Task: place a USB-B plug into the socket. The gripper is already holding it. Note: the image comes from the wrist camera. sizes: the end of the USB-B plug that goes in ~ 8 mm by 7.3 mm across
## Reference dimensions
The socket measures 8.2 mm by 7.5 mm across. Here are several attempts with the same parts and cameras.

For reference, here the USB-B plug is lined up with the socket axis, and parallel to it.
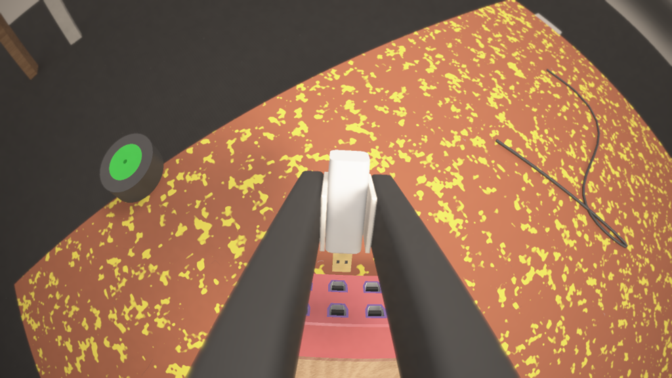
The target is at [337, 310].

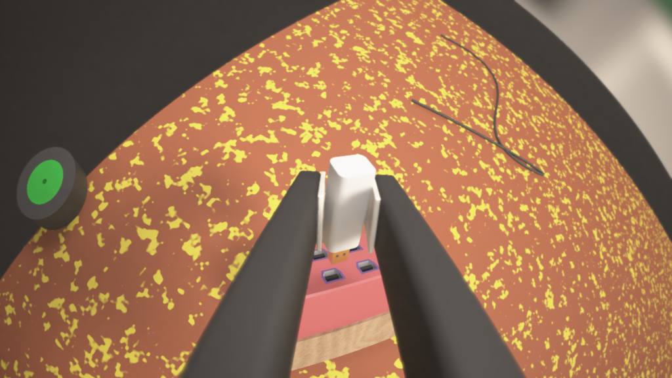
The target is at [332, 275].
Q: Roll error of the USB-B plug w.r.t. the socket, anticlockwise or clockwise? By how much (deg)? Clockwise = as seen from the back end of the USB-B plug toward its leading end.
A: anticlockwise, 1°
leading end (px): [336, 257]

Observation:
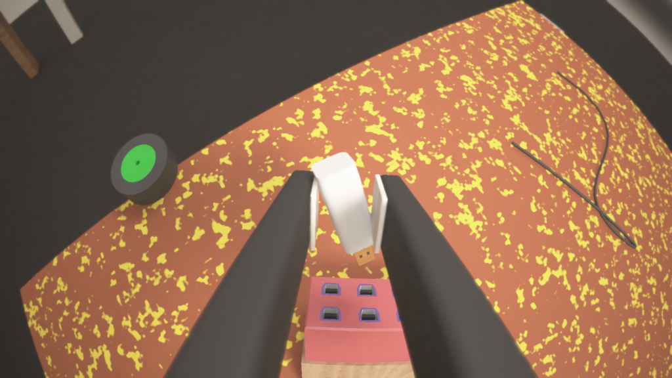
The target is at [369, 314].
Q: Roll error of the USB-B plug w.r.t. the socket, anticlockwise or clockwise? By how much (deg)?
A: anticlockwise, 18°
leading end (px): [364, 257]

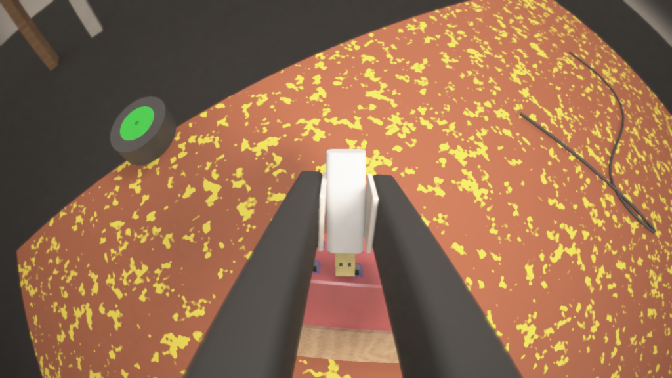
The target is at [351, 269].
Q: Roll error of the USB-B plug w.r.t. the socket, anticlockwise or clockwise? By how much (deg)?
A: 0°
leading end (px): [345, 272]

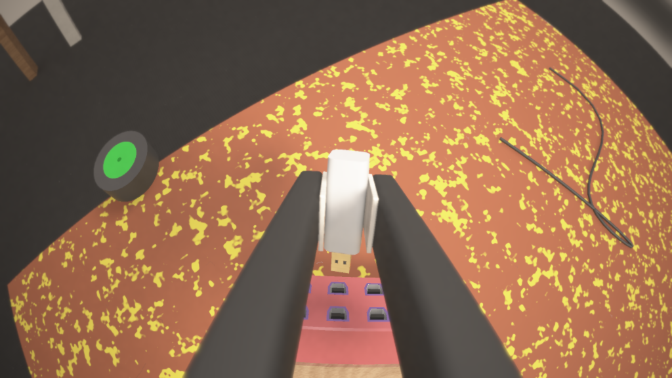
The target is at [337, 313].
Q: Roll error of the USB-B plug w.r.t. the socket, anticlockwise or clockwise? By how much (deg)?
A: clockwise, 10°
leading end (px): [341, 267]

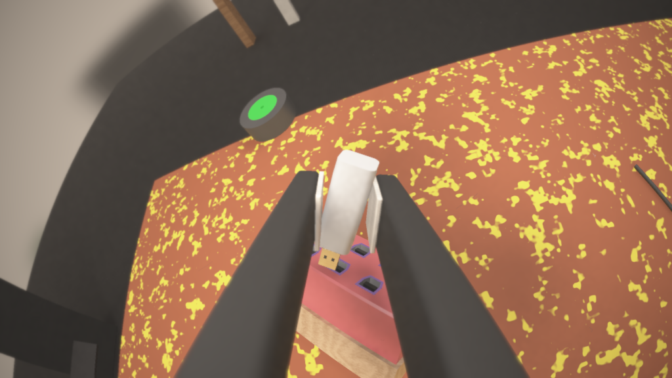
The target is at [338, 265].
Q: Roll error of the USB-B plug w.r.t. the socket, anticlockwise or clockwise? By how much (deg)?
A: anticlockwise, 26°
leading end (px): [328, 262]

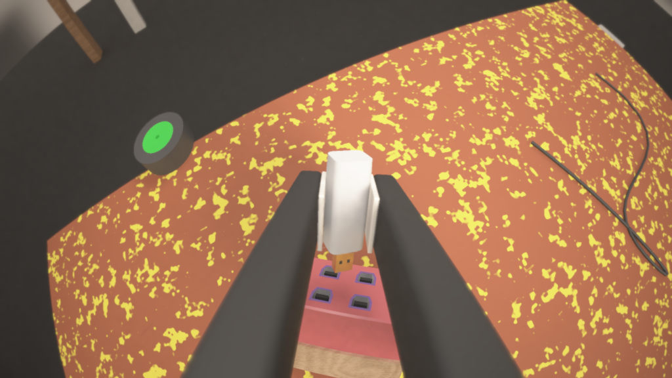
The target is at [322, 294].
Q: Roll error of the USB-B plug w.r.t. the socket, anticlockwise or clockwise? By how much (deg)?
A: anticlockwise, 33°
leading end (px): [340, 266]

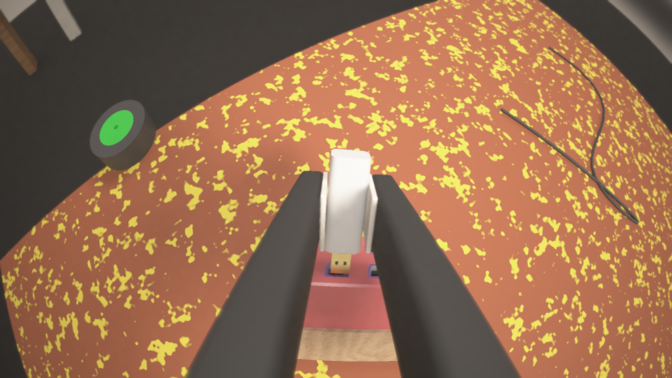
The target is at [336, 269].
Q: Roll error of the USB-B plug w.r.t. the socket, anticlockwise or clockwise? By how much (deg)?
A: 0°
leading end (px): [339, 269]
